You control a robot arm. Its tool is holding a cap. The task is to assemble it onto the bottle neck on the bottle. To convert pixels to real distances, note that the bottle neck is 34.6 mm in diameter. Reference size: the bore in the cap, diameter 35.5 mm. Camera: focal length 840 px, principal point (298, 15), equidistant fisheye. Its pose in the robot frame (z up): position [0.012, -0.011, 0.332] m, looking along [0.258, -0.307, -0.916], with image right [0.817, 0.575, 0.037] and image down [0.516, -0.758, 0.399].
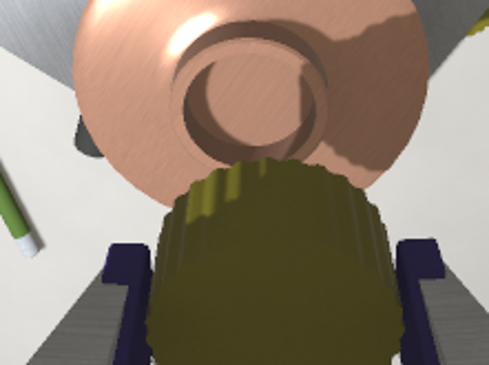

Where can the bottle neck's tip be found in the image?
(249, 113)
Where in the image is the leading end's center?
(273, 252)
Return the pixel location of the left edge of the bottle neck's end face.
(171, 112)
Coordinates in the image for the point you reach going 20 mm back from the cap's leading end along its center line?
(275, 335)
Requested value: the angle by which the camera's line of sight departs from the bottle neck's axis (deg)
30°
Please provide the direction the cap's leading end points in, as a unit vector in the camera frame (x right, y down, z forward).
[-0.04, -0.40, 0.92]
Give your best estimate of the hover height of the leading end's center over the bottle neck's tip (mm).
42.7 mm
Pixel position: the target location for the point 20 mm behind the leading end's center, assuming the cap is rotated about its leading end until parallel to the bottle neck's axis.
(275, 335)
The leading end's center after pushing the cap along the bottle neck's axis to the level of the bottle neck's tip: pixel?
(271, 124)
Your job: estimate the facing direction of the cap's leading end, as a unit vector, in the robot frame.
[0.00, 0.00, -1.00]
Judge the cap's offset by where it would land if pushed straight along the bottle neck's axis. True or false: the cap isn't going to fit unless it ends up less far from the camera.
True
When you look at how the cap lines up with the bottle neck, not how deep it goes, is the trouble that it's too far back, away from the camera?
Yes
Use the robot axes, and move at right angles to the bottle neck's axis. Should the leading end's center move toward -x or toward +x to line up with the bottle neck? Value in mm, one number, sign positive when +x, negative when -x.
-5.4
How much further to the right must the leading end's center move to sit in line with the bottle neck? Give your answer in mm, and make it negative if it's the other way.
-4.6
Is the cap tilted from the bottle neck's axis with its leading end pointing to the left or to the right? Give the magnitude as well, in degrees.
0°
